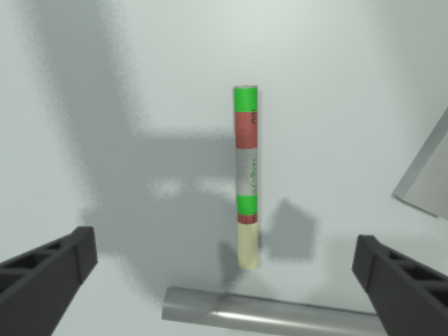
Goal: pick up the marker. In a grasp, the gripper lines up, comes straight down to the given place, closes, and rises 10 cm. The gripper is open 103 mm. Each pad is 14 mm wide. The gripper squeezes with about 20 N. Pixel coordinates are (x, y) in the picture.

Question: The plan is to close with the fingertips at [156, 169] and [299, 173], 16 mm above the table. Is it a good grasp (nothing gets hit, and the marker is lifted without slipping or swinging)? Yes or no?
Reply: No
